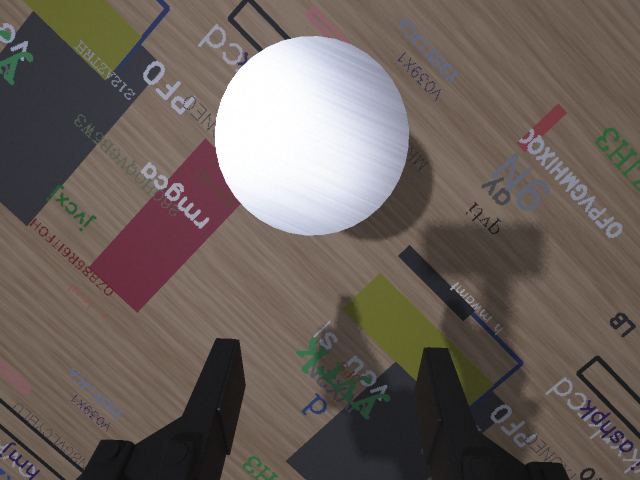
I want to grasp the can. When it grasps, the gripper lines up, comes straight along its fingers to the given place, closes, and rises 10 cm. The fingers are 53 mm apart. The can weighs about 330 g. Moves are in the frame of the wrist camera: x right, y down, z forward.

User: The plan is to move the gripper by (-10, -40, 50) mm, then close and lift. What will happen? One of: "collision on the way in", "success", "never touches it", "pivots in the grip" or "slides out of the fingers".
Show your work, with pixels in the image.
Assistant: Open fingertips: (241, 234) and (366, 239)
Their height above the table: 93 mm
Way in: clear.
The fingers overlap it by 11 mm from their tips.
They meet a corner or a slope.
That's too steep for friction to hold.
Answer: slides out of the fingers

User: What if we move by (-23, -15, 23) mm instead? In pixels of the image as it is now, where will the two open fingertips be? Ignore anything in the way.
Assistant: (192, 302) and (339, 308)

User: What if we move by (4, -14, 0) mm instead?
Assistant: (255, 316) and (431, 324)

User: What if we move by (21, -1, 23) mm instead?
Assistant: (312, 341) and (461, 347)

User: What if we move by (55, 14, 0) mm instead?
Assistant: (423, 407) and (601, 416)

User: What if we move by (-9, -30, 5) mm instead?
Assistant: (217, 262) and (386, 268)

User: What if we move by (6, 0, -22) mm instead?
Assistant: (250, 389) and (464, 399)
